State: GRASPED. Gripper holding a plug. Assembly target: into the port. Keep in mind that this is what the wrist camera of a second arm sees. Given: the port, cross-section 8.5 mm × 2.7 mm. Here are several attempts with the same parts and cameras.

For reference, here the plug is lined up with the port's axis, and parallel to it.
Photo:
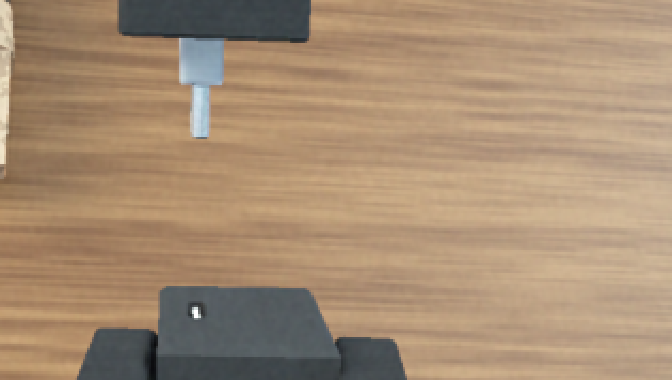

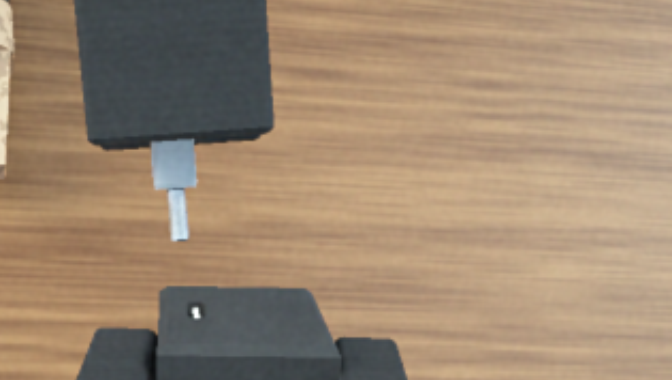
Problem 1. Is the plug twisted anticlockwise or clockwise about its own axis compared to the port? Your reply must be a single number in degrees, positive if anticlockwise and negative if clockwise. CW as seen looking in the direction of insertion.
0
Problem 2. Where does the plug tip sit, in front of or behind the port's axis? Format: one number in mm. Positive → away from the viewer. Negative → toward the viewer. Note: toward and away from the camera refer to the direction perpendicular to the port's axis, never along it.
-3.7
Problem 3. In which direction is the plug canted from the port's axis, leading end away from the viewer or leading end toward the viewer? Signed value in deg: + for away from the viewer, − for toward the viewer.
-9
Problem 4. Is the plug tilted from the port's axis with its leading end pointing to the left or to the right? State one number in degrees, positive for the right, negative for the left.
6

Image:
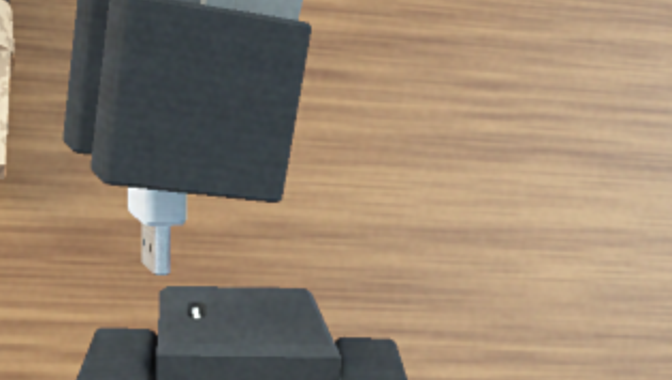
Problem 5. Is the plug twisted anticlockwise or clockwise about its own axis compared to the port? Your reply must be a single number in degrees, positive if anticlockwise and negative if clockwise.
14
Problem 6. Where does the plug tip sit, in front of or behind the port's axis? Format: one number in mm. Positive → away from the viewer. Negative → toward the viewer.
-6.2
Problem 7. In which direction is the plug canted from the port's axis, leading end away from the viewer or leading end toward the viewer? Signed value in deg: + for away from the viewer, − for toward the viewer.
0
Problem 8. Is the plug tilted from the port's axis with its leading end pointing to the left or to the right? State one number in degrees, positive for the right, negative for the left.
0

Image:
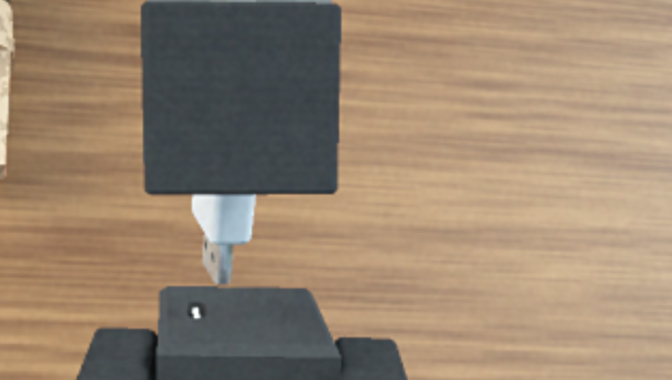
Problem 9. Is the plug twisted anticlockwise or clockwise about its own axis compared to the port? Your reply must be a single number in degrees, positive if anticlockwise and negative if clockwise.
14
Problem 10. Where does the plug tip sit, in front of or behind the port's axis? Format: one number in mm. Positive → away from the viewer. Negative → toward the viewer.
-2.3
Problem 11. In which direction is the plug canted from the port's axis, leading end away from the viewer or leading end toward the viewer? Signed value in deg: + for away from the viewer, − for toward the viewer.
13
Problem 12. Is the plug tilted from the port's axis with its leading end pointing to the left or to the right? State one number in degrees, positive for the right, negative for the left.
-3

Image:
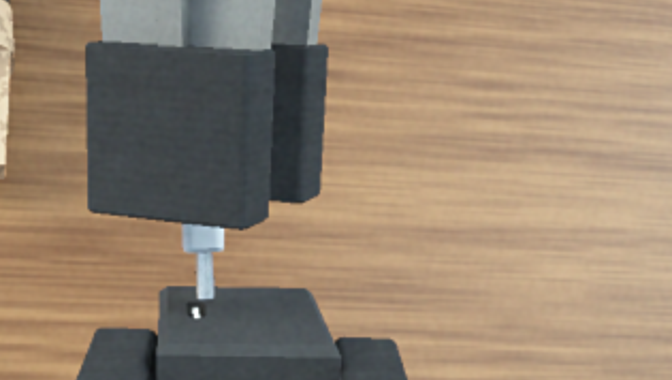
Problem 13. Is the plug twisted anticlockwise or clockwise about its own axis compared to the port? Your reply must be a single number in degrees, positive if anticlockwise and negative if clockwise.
-1
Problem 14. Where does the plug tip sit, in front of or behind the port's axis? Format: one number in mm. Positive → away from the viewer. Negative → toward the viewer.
0.7
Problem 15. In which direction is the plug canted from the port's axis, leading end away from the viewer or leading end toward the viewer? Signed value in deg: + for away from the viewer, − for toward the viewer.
-5
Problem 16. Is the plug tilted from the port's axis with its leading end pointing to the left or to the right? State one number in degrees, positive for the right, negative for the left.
4

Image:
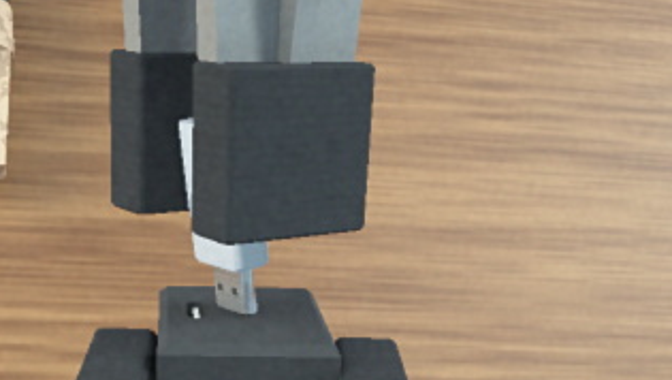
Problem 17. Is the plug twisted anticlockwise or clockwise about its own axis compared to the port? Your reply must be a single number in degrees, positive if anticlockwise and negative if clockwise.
31
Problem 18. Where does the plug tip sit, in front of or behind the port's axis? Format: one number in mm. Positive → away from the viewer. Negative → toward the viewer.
-0.7
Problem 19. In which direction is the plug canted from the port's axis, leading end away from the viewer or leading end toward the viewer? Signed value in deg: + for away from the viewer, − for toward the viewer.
2
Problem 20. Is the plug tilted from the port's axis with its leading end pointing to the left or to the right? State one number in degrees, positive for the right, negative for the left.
8

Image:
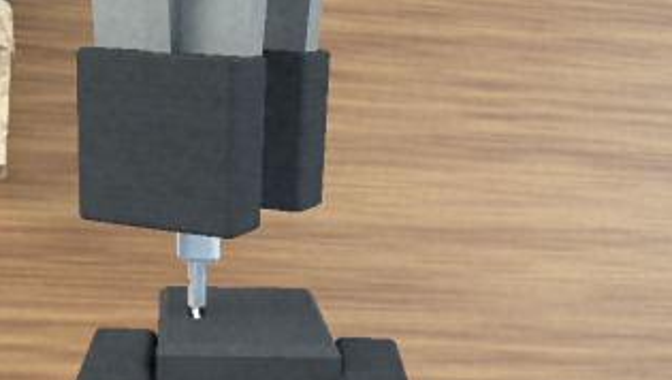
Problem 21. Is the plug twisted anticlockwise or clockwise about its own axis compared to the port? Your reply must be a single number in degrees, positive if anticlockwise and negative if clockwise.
0
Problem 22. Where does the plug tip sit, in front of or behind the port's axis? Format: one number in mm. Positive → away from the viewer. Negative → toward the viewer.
0.0
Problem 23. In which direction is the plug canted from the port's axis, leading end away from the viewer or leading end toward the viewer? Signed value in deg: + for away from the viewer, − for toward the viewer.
0
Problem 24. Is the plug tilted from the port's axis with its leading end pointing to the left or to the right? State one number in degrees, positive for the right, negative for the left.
0

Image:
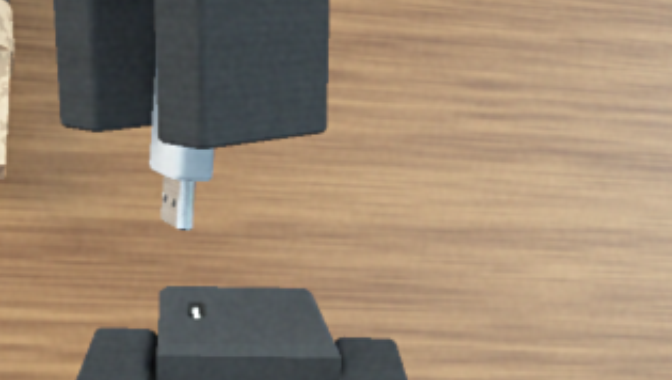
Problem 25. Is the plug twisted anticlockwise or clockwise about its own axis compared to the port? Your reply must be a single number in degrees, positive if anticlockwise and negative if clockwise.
19
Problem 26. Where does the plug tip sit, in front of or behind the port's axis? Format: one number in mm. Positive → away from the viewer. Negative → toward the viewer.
-0.2
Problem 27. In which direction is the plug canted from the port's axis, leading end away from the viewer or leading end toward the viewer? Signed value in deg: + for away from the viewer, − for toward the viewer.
-1
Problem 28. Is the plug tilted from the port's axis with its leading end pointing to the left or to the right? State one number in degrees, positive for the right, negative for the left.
-4
